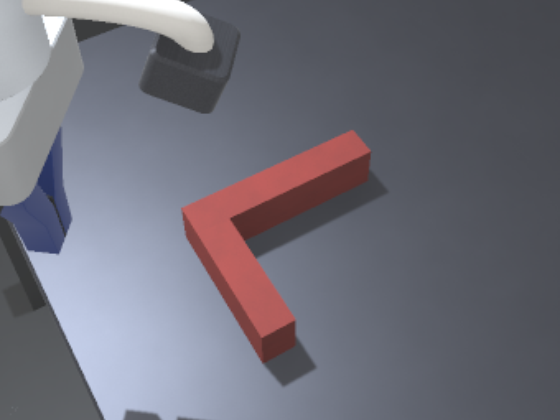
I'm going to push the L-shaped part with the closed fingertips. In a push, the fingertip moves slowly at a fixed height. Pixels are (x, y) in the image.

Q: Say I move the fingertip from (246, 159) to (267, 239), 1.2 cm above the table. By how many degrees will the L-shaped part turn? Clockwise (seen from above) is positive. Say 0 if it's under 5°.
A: 0

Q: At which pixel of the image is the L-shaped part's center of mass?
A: (267, 228)

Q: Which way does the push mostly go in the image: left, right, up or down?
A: down
